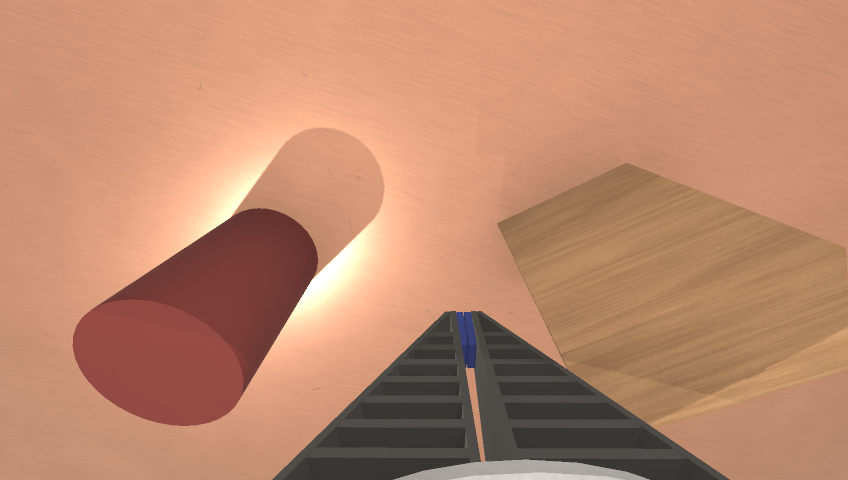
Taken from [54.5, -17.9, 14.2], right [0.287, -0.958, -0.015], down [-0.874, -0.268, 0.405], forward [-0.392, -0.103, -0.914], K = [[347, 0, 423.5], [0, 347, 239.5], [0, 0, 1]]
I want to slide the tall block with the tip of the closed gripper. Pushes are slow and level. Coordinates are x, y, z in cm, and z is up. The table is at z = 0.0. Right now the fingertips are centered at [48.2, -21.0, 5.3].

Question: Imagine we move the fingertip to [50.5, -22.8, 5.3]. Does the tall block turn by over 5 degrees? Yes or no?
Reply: Yes
